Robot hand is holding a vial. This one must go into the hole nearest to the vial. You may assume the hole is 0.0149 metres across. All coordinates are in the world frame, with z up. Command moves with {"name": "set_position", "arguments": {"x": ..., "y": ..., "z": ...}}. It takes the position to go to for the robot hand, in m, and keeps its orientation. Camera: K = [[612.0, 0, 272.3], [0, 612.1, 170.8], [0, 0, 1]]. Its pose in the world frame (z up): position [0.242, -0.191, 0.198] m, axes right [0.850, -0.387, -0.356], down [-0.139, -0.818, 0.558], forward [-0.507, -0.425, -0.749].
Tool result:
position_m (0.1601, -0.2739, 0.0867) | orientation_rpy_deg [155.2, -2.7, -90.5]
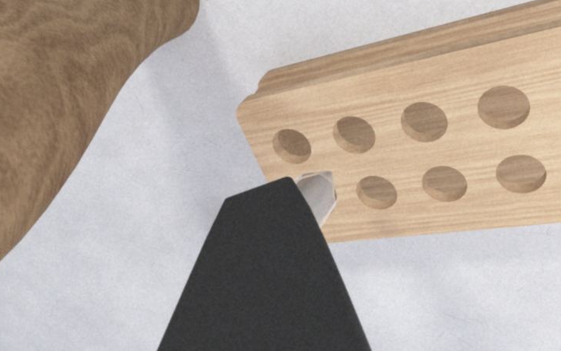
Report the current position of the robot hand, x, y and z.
(0.1601, -0.2739, 0.0867)
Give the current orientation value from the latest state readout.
[155.2, -2.7, -90.5]
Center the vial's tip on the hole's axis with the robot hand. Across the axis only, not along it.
{"name": "set_position", "arguments": {"x": 0.1617, "y": -0.2743, "z": 0.0867}}
